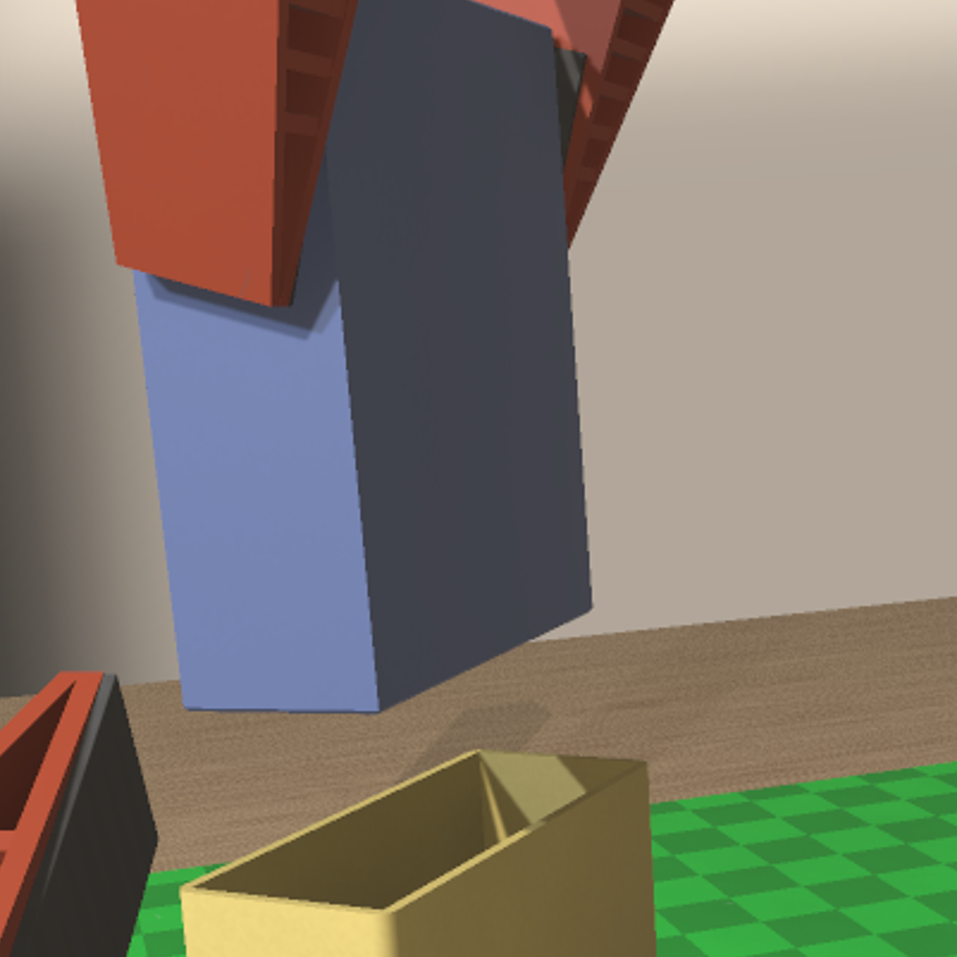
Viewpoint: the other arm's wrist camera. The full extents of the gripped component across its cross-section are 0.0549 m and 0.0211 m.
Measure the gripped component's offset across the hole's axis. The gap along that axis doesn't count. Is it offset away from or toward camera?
Away

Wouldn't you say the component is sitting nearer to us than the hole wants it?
No

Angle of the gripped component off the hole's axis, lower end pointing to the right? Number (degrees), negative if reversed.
+1.0

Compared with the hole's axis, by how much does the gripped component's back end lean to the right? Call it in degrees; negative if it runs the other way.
-1.0

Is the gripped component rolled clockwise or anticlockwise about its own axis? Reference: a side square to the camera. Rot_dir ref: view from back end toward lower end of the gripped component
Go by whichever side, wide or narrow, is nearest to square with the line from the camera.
Clockwise

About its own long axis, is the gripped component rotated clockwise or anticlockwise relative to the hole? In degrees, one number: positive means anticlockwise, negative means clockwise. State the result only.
+5.2

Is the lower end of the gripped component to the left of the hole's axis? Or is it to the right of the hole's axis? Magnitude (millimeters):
1.6 mm left

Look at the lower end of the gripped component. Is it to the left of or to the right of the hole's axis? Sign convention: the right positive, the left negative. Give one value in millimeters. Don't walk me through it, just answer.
-1.6
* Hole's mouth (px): (438, 818)
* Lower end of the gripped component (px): (411, 656)
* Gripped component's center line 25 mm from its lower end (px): (390, 423)
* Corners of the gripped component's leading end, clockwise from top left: (190, 711), (436, 613), (588, 612), (377, 714)
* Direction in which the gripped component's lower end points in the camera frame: [0.07, 0.98, 0.20]
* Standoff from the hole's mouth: 17.1 mm
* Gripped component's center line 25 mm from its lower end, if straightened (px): (394, 423)
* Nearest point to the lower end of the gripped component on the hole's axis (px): (426, 662)
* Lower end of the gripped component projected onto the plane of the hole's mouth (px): (422, 809)
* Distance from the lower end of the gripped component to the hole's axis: 4.6 mm
